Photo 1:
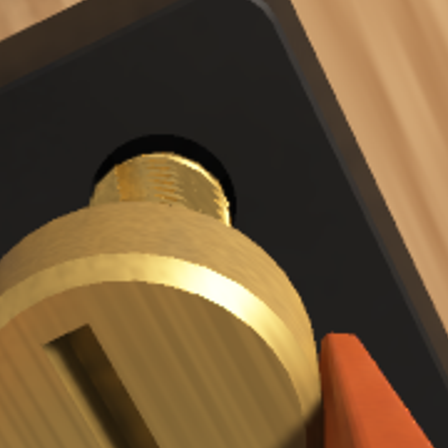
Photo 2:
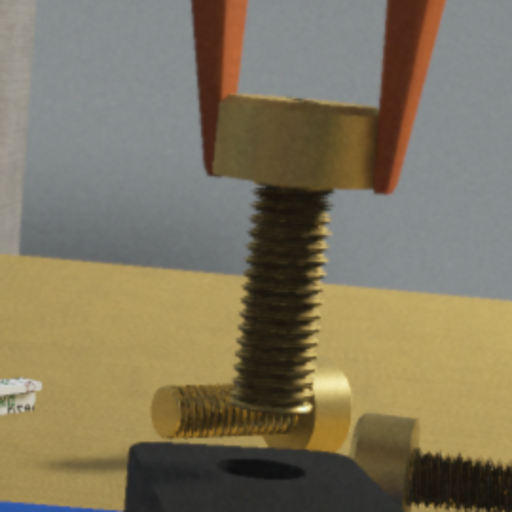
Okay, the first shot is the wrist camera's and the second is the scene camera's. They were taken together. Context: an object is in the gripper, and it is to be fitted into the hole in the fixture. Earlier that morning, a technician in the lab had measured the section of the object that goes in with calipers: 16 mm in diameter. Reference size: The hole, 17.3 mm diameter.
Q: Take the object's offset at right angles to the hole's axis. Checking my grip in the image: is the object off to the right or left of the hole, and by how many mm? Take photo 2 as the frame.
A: Right, 0.8 mm
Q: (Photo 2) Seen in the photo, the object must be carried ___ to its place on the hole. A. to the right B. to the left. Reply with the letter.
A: B
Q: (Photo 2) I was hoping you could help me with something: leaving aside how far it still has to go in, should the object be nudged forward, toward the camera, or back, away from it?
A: forward
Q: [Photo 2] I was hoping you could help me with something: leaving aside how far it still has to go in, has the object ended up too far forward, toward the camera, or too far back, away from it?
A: back
